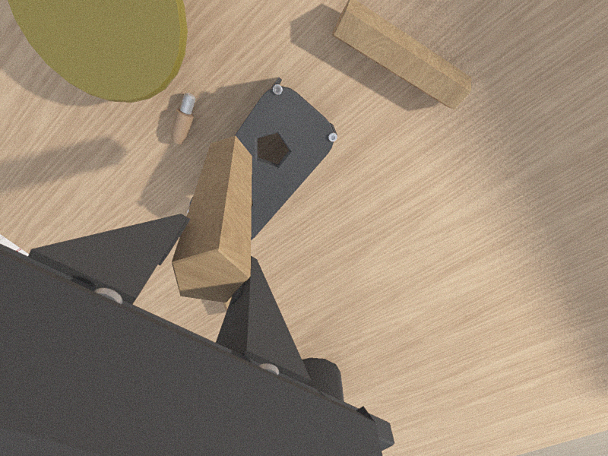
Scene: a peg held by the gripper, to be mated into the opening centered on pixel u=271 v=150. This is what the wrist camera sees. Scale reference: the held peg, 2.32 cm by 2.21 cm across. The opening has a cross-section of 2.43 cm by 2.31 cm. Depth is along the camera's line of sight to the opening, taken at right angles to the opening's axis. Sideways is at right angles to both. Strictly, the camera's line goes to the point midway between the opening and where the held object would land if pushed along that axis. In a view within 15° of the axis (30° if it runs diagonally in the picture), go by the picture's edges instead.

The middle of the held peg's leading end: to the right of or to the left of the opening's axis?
Left
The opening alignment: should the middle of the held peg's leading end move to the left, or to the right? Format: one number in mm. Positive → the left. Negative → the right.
-22
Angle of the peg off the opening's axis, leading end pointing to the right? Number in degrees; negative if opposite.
-8
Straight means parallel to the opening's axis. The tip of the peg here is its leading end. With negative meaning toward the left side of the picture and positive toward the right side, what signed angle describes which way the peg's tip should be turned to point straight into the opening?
+8°
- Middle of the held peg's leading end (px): x=230, y=155
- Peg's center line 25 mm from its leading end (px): x=227, y=174
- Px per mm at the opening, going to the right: 1.5
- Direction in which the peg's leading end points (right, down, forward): [-0.14, -0.58, 0.80]
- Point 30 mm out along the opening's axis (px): x=267, y=166
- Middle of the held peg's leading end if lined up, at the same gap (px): x=266, y=169
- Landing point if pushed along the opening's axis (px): x=241, y=138
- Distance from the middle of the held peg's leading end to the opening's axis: 22 mm
